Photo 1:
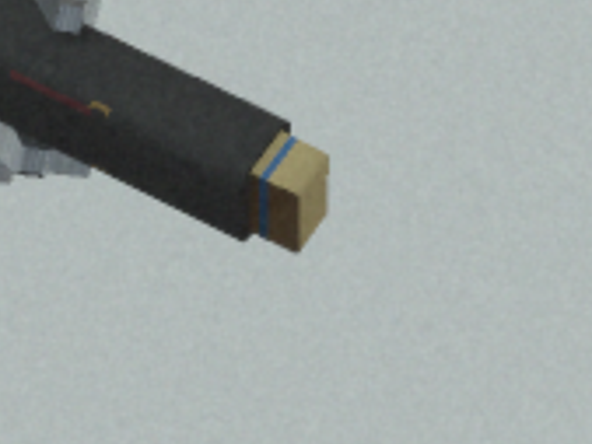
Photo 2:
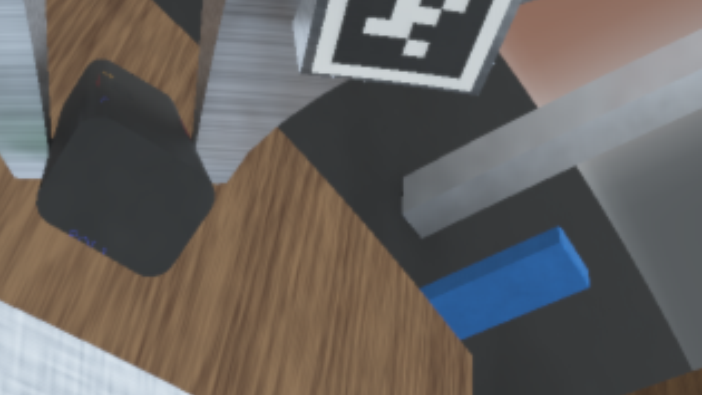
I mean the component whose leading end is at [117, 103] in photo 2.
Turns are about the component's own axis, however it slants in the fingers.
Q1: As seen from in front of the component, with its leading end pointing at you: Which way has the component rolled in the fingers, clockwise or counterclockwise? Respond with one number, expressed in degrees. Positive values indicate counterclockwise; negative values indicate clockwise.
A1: 30.3
